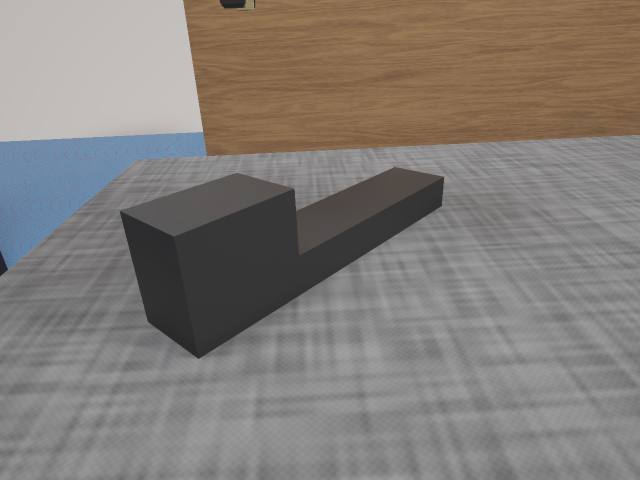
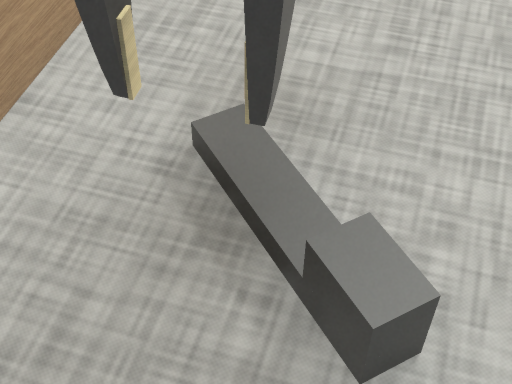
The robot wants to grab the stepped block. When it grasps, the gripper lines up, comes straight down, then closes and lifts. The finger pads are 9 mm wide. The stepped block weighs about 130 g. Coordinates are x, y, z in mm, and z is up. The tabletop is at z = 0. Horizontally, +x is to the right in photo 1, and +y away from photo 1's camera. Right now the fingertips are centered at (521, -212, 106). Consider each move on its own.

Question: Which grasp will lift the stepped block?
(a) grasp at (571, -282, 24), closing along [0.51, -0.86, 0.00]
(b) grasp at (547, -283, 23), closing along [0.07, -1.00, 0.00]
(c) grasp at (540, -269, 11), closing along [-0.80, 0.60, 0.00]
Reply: (c)

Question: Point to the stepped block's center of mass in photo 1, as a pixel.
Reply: (296, 234)

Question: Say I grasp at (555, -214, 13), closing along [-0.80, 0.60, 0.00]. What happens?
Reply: A finger hits the stepped block on the way in.

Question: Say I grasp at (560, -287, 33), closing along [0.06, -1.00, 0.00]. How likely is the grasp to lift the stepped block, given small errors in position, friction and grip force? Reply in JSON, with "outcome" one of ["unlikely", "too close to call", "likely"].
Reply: {"outcome": "unlikely"}

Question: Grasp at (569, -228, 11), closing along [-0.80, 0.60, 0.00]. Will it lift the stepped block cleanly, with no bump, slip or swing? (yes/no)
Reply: yes
